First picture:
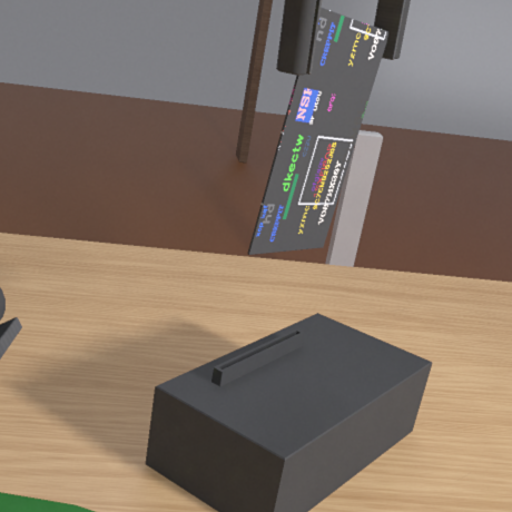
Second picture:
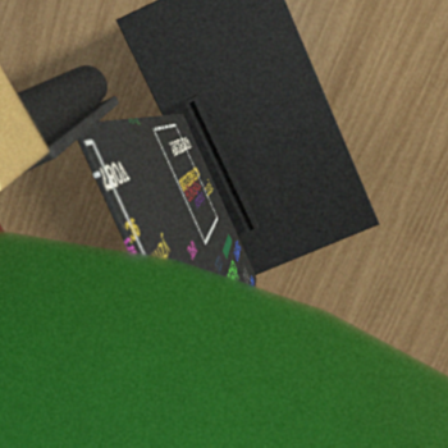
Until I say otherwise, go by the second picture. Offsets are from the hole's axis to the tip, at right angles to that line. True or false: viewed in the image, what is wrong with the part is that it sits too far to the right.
True

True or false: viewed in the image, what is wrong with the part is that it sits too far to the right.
True

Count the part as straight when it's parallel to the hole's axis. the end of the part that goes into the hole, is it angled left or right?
right

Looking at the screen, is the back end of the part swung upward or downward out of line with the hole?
upward

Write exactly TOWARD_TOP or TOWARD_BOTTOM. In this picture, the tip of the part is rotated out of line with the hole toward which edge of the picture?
TOWARD_BOTTOM

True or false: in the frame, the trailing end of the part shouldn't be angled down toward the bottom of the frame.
False

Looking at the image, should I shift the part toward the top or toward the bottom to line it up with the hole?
Shift it toward the bottom of the image.

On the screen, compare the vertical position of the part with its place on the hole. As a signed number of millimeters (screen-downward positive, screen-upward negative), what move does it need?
+2.5 mm

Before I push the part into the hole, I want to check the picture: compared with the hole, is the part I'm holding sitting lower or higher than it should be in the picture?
higher
